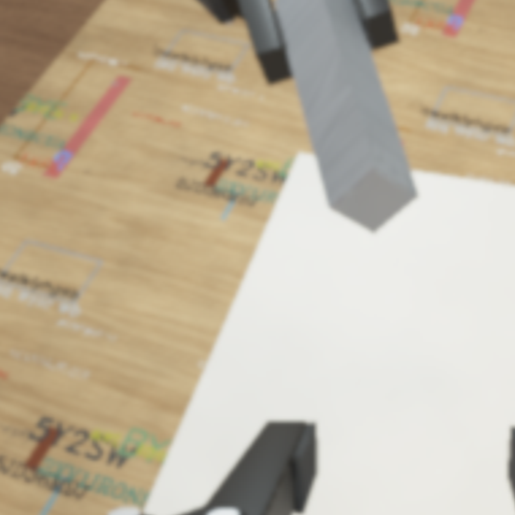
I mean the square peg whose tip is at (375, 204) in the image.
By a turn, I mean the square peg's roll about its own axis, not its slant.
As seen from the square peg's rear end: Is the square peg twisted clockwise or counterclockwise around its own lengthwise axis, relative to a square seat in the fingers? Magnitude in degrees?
clockwise, 31 degrees

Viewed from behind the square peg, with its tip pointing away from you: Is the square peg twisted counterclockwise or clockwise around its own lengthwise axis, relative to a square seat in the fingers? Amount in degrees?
clockwise, 31 degrees

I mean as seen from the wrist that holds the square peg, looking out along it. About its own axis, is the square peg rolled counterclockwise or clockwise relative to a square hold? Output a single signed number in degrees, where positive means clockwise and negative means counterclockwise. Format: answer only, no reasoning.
+31

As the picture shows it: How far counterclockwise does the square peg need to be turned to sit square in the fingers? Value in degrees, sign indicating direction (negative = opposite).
-31
